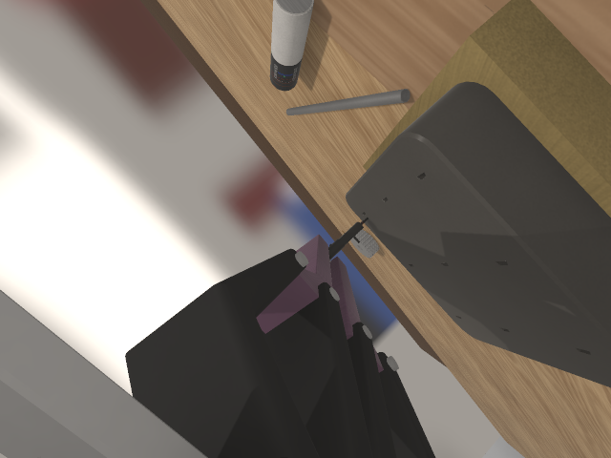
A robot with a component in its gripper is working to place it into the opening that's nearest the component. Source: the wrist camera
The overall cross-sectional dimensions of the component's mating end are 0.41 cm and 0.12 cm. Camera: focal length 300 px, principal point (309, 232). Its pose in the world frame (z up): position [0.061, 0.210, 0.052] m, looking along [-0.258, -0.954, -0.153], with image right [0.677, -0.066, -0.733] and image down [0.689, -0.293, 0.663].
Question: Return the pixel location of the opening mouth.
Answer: (364, 213)
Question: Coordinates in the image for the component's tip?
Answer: (367, 218)
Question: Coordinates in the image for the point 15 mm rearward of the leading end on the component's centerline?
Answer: (345, 238)
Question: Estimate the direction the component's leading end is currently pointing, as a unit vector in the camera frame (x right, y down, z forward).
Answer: [0.73, -0.66, 0.16]
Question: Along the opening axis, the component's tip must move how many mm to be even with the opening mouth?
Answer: 0 mm
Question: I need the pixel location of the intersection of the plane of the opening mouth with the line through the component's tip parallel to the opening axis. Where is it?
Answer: (367, 218)
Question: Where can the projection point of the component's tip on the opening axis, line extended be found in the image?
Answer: (363, 214)
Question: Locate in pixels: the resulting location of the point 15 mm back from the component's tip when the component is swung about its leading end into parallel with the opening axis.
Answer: (345, 238)
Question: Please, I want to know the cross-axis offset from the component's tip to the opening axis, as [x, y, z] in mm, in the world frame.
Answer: [-2.5, 1.5, 0.0]
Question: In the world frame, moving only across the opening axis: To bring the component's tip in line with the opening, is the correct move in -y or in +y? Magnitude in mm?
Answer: +y, 2 mm
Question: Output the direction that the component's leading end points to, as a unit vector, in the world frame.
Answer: [0.00, 0.00, -1.00]
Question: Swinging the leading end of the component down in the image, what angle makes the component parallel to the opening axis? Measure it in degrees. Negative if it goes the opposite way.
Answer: 0
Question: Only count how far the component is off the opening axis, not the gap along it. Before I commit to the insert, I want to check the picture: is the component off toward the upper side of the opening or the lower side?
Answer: It's off toward the lower side in the picture.
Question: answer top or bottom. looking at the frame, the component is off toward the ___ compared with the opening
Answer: bottom
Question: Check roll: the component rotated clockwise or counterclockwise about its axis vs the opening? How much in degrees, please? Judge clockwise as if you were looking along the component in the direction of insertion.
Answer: Can't tell exactly from this view: probably between 34 deg clockwise and 24 deg counterclockwise. I'd look again from closer, or from another side.
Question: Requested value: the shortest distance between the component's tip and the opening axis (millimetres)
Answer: 3 mm
